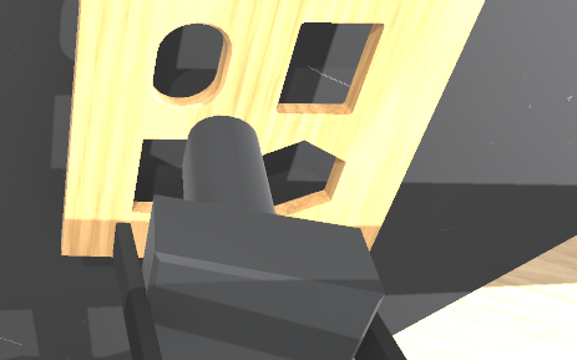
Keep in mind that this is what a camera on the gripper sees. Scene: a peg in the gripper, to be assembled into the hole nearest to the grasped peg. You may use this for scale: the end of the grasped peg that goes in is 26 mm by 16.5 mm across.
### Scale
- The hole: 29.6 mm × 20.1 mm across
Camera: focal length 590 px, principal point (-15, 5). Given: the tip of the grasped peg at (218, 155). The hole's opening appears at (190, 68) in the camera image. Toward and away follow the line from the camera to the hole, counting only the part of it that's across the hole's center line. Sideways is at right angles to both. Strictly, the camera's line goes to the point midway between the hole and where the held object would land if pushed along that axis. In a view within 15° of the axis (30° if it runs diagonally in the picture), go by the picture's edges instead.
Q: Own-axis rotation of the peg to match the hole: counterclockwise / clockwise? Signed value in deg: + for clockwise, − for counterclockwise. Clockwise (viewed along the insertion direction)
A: 0

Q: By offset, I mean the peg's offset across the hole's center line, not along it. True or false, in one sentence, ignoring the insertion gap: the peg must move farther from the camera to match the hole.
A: False, it must not move farther from the camera.

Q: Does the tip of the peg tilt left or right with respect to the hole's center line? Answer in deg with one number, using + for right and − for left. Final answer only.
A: 10
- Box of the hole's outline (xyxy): [153, 25, 228, 107]
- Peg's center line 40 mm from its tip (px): (238, 297)
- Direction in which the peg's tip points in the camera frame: [0.24, -0.48, 0.85]
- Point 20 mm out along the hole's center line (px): (209, 112)
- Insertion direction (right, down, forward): [0.04, -0.49, 0.87]
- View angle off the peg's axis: 42°
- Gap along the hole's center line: 30.2 mm
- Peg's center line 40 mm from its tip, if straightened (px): (281, 302)
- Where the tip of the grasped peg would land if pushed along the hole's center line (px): (188, 83)
